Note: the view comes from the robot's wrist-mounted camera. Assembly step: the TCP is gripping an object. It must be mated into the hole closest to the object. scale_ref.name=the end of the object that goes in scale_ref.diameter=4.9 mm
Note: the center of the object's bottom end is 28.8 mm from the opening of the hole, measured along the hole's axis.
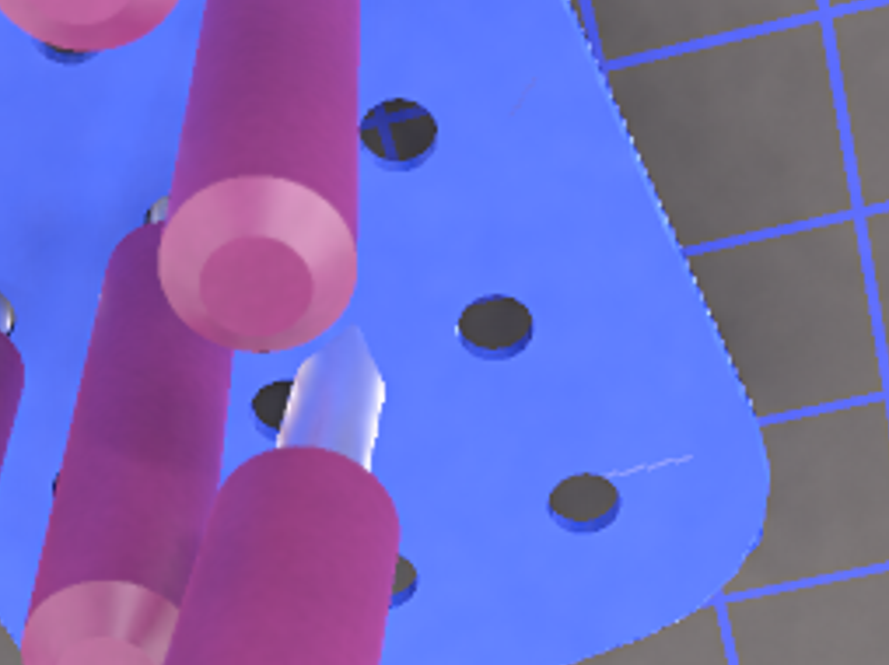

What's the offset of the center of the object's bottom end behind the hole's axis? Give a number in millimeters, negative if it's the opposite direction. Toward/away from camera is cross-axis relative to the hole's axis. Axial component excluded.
-1
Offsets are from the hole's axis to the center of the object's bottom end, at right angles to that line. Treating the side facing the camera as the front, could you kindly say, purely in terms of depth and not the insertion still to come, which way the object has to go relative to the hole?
Toward the back
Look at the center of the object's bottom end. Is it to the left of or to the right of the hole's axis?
Left
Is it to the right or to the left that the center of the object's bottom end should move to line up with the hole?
Right
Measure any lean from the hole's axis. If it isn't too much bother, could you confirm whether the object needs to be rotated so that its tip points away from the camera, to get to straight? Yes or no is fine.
No
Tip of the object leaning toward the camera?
No
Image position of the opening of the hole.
(398, 135)
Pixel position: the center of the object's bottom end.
(353, 329)
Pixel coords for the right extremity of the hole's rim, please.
(438, 135)
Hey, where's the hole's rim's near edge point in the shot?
(398, 98)
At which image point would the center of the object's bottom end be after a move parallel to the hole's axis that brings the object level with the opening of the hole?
(355, 125)
